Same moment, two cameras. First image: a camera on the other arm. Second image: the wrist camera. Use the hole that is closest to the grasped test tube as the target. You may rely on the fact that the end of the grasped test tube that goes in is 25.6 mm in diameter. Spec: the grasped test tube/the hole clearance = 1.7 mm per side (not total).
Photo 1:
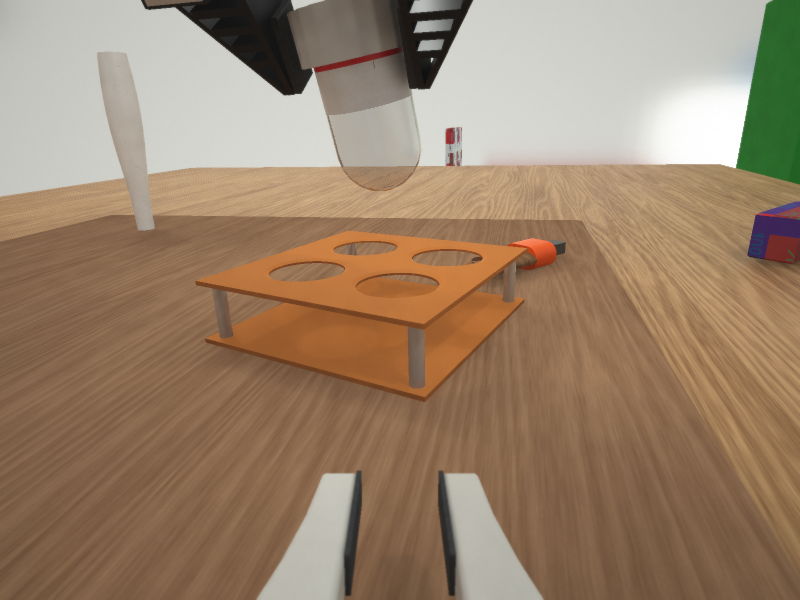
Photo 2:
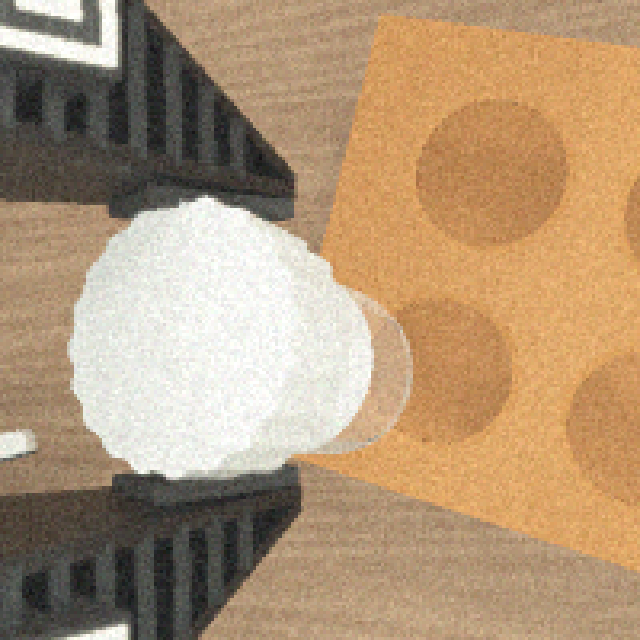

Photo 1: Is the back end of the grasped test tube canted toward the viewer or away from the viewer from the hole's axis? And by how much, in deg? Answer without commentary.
toward, 8°
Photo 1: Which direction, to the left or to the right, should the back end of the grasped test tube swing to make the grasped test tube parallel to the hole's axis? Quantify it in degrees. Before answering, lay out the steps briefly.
Leading end at (388, 188)
30 mm back along its center line: (365, 86)
If it were straight, that would be at (384, 84)
The difference has a component of 19.1 px to the left
At about 3.45 px/mm, that's 19.1 / 3.45 = 5.5 mm
Its back end leans asin(5.5 / 30) = 11° that way, so its leading end points to the right
=> right, 11°
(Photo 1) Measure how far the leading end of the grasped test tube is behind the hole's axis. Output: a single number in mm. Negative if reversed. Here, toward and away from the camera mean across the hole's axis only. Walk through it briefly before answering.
Leading end at (388, 188), hole at (397, 282)
Gap along the axis ≈ 33.1 mm
Pushed straight in, it lands at (391, 288)
Its miss has a component of 6.1 px toward the viewer
Scale that way ≈ 0.9 px/mm
Offset = 6.1 / 0.9 = 6.8 mm
=> -6.8
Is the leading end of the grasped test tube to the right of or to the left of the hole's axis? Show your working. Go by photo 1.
Leading end at (388, 188), hole at (397, 282)
Gap along the axis ≈ 33.1 mm
Pushed straight in, it lands at (391, 288)
Its miss has a component of 5.9 px to the left
Scale that way ≈ 2.93 px/mm
Offset = 5.9 / 2.93 = 2.0 mm
=> left
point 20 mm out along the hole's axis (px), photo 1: (395, 225)
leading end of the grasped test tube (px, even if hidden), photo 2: (362, 378)
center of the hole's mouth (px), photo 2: (436, 371)
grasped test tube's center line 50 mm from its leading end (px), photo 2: (183, 336)
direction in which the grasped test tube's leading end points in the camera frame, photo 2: [0.50, 0.14, 0.85]
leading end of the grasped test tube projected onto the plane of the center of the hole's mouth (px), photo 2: (401, 370)
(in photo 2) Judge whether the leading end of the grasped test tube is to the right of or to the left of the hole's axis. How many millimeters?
left, 7.1 mm
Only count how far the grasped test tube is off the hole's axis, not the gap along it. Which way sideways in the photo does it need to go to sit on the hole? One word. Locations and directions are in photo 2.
right
